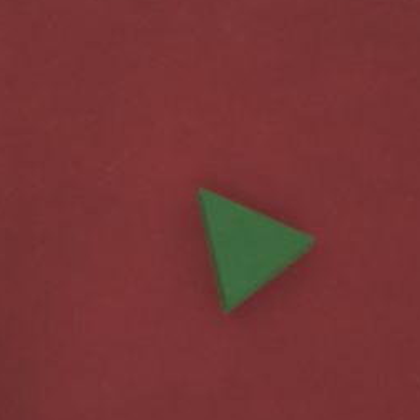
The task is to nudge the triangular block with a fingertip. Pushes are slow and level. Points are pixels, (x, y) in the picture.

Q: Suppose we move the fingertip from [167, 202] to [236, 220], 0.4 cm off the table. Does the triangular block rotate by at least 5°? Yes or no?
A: Yes
